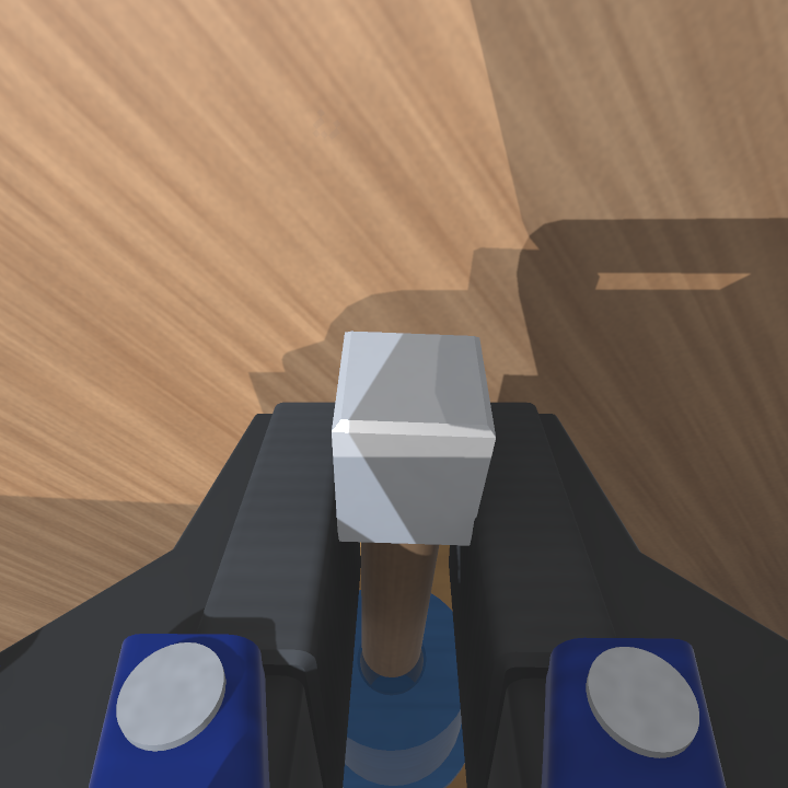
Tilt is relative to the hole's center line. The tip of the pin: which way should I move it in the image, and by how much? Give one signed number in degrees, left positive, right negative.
-2.9°

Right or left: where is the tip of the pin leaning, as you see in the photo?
left

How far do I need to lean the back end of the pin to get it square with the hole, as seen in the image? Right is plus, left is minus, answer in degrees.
-2.9°

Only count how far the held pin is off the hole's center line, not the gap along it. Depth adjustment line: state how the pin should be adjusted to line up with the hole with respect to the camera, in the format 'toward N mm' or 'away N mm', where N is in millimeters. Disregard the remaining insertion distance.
toward 0.6 mm

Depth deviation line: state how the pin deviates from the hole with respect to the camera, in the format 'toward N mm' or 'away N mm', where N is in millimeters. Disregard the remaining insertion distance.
away 0.6 mm

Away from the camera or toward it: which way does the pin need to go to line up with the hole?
toward
